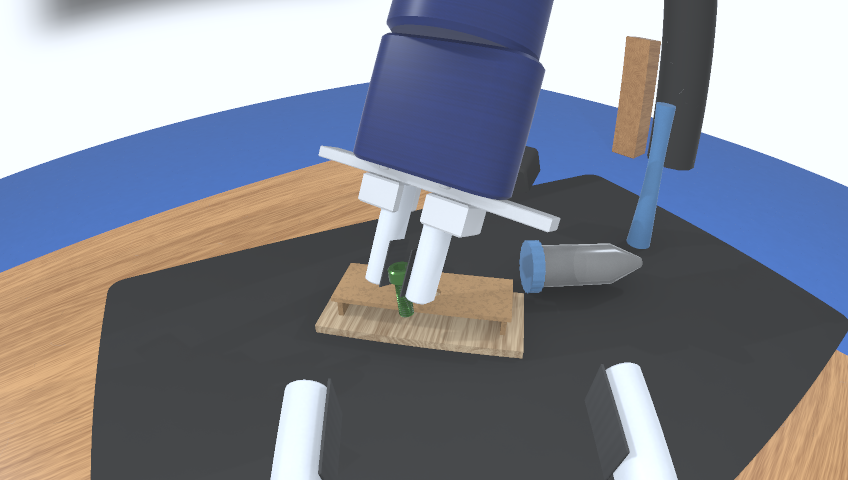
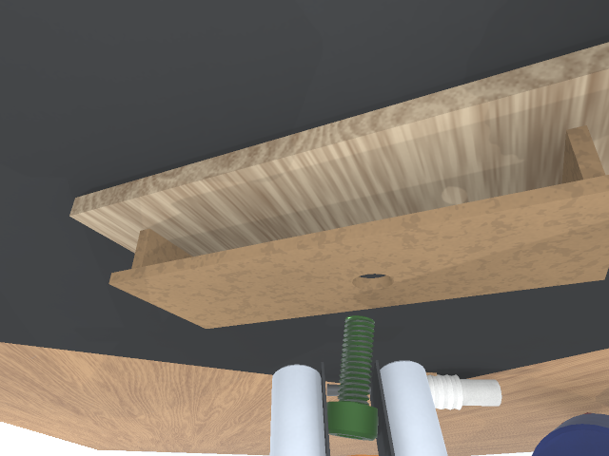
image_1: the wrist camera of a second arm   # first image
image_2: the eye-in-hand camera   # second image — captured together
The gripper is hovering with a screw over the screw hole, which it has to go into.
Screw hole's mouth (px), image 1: [433, 291]
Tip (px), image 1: [406, 313]
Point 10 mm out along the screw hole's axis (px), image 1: [433, 277]
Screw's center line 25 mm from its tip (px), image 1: [400, 272]
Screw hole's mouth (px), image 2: [372, 281]
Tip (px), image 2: [359, 319]
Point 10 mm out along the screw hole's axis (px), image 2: [375, 327]
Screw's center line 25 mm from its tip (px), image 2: [351, 422]
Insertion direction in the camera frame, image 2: [0.02, -0.87, 0.49]
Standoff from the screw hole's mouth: 0.6 mm
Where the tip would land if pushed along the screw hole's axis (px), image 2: [359, 317]
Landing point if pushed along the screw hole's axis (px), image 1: [406, 314]
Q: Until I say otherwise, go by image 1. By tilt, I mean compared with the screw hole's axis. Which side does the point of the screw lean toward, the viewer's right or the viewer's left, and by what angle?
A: The viewer's right, 6°
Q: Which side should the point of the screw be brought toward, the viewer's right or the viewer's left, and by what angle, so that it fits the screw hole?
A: The viewer's left, 6°
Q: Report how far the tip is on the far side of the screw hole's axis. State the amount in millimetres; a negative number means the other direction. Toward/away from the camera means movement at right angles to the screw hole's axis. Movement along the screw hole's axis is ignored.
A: -20.1
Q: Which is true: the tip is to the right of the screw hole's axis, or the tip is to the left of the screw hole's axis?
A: Left
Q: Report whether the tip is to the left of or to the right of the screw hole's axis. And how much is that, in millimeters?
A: Left, 14.2 mm
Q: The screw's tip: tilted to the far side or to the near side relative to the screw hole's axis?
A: Near side
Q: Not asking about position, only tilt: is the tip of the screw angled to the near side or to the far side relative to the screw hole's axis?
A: Near side
